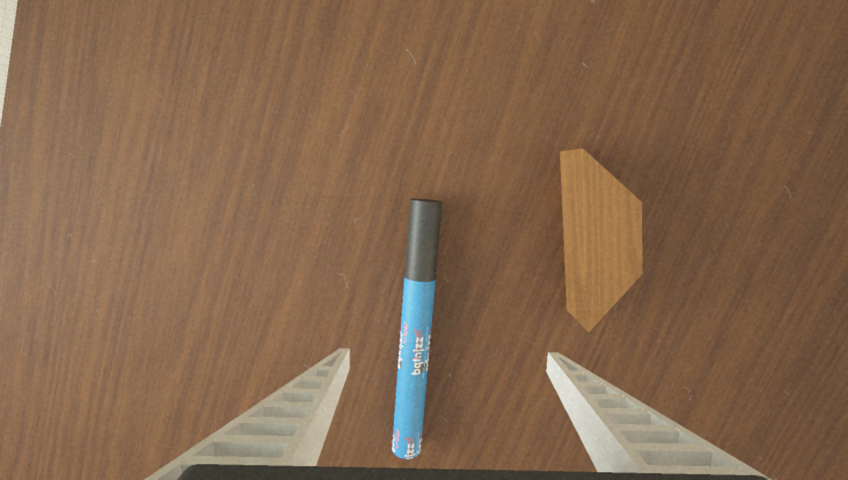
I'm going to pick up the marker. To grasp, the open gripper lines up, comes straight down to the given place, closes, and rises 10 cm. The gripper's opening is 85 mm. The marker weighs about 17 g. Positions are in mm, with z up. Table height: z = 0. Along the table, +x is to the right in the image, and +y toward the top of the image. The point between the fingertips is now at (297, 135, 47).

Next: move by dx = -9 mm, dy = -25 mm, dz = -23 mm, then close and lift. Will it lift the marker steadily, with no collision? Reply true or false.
false

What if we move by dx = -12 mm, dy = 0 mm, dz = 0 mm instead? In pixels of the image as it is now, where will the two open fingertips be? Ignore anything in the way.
(321, 358) and (518, 362)
